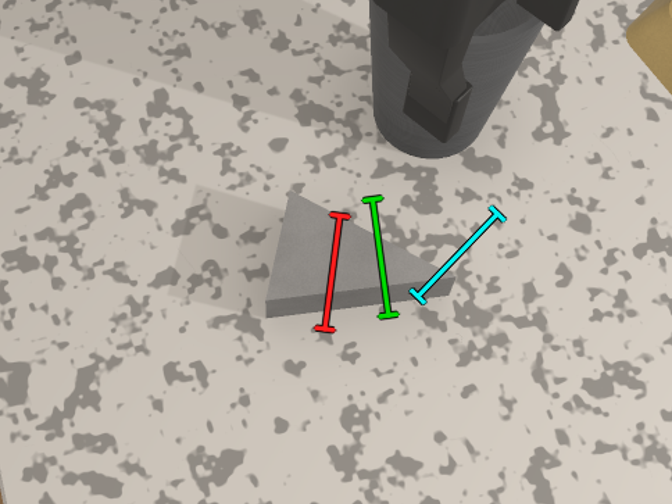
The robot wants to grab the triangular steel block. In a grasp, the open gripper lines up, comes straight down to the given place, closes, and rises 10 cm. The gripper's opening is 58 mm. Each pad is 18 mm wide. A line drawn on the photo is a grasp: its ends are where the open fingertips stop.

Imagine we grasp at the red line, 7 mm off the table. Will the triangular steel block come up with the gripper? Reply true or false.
true
